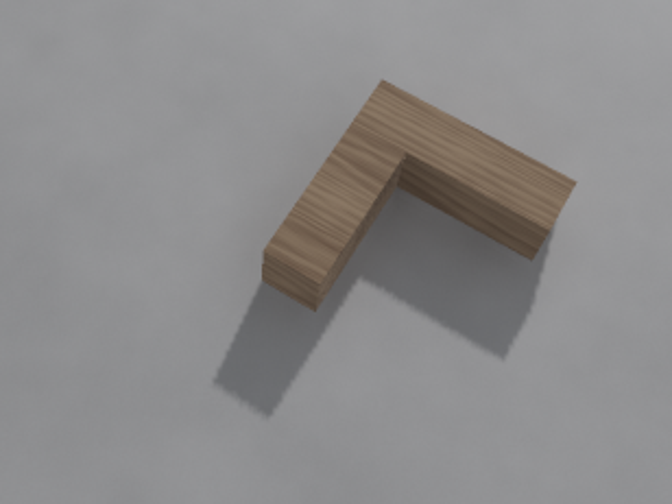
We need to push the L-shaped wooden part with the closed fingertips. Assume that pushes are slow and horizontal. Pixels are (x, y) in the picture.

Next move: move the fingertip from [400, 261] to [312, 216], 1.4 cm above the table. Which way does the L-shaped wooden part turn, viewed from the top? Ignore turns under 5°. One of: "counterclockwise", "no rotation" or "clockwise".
clockwise

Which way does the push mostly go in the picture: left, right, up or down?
left
